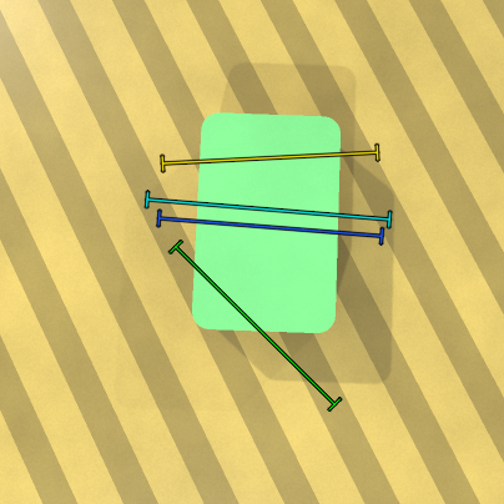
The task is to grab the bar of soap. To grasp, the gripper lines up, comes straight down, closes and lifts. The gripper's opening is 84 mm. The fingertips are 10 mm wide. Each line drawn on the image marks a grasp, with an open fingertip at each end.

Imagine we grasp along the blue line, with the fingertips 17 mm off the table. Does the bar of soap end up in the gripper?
Yes
